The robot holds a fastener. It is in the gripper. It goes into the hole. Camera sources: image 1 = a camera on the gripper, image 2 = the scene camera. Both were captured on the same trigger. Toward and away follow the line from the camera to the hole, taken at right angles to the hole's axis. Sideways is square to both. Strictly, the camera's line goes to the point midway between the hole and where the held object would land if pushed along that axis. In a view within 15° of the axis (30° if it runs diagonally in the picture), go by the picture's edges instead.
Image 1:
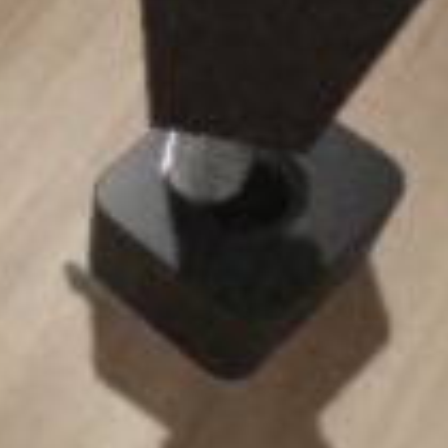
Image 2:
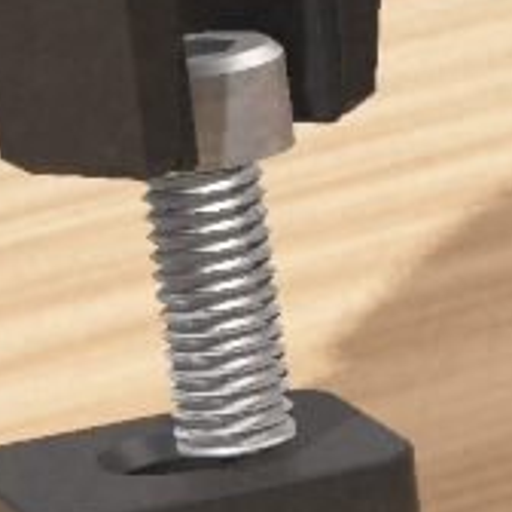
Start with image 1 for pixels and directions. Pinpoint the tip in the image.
(203, 171)

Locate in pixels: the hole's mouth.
(252, 185)

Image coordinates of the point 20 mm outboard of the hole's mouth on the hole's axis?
(284, 89)

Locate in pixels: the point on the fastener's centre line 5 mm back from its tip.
(210, 149)

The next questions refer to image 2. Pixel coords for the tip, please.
(237, 443)

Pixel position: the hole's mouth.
(181, 451)

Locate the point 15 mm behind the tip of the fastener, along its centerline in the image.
(212, 260)

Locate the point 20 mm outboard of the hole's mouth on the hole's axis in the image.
(152, 208)

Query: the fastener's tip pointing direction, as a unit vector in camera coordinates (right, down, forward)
[0.12, 0.98, 0.17]

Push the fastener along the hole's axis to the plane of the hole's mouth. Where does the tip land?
(238, 456)

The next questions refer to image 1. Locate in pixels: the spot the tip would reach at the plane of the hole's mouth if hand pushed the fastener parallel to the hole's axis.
(202, 176)
